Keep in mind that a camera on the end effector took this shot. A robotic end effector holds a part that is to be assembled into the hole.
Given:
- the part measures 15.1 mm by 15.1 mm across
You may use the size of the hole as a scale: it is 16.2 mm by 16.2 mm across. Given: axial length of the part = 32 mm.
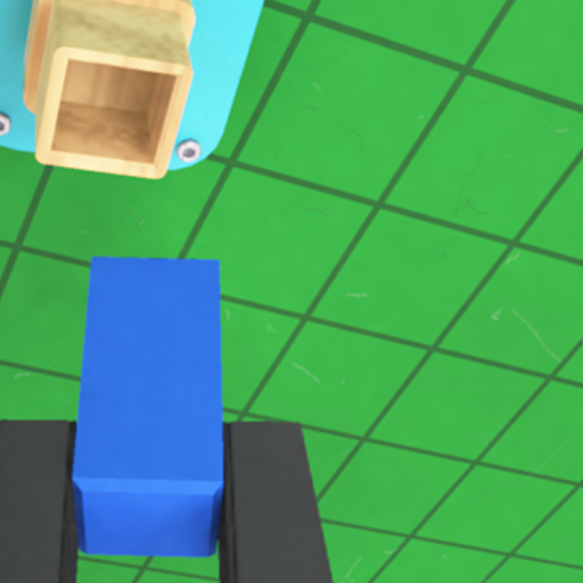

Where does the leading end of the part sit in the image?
(155, 294)
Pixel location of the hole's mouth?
(112, 116)
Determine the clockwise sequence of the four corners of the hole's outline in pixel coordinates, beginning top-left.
(68, 60), (177, 77), (153, 166), (50, 152)
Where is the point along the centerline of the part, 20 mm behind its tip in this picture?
(150, 429)
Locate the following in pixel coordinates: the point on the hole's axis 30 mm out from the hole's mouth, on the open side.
(124, 244)
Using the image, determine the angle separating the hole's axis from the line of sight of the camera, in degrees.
33
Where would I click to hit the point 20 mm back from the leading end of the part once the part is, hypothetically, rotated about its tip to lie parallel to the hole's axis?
(169, 415)
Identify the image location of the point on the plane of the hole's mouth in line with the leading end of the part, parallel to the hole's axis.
(134, 118)
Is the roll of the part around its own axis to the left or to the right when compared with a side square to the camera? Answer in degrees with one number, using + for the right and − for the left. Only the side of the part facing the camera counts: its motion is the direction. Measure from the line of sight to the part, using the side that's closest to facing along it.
-1
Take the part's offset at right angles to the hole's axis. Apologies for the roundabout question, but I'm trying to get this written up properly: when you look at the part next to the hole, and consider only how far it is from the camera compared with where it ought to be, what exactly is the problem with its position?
It's too far from the camera
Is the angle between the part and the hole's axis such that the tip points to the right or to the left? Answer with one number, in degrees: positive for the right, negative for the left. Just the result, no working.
+6
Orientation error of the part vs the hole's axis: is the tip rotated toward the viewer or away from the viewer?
Toward
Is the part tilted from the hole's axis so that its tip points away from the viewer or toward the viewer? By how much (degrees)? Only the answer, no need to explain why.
6° toward
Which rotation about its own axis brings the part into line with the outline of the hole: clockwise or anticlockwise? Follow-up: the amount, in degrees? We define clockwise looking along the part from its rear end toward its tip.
12° clockwise
